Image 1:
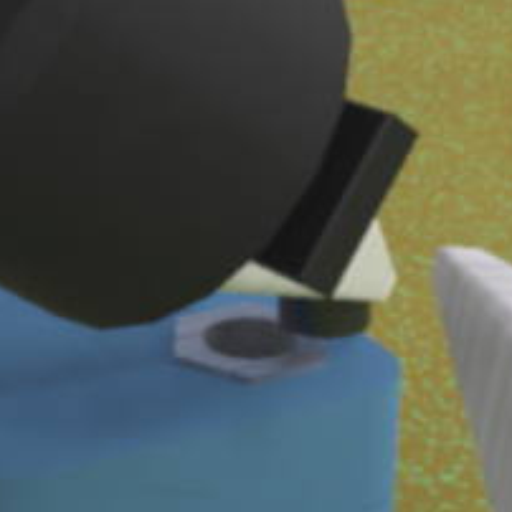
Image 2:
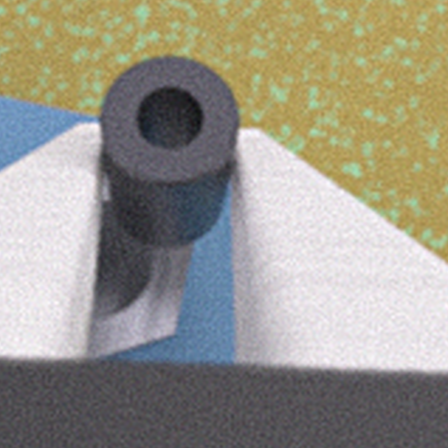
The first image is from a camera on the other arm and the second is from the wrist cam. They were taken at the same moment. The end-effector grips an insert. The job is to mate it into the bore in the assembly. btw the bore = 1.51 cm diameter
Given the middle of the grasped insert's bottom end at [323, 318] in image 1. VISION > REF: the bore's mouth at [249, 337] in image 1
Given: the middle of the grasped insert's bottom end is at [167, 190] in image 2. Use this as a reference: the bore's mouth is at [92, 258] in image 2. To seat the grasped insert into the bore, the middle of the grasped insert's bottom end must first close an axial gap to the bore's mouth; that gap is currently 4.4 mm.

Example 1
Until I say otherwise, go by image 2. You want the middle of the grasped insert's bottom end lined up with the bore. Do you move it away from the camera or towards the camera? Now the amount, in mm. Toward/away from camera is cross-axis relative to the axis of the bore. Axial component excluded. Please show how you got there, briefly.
Image 2: tip at [167, 190], bore at [92, 258]
Image 1: tip at [323, 318], bore at [249, 337]
Let g be the gap along the axis, d the offset away from image 2's camera, and s the offset to the right in image 2
s ≈ 9.5 mm
In image 2 it looks 6.0 mm out along the axis: 0.27 g + 0.95 d - 0.13 s = 6.0
In image 1 it looks 3.3 mm out along the axis: 0.9 g + 0.33 d - 0.29 s = 3.3
Solving: g = 4.4 mm, d = 6.4 mm
So: 6.4 mm towards
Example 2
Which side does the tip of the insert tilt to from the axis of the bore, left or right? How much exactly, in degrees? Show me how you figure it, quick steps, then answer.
Tip at [167, 190]
20 mm back along its center line: [169, 129]
If it were straight, that would be at [169, 128]
The difference has a component of 0.1 px left
At about 9.71 px/mm, that's 0.1 / 9.71 = 0.0 mm
Its upper end leans asin(0.0 / 20) = 0° that way
So: 0 deg
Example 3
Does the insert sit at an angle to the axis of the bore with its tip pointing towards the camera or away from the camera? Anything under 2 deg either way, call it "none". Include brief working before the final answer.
If it were straight, the insert would be seen about 19° from end-on
It's seen about 18° from end-on
Its upper end leans 19 - 18 = 1° towards the camera, so its tip points away from the camera
So: none
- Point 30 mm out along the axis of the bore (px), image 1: [252, 157]
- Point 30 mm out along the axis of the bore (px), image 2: [76, 174]
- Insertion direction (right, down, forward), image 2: [-0.02, 0.41, 0.91]
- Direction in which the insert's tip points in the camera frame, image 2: [-0.02, 0.40, 0.92]
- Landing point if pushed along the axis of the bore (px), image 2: [166, 202]
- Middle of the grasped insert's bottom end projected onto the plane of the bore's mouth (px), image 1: [322, 344]
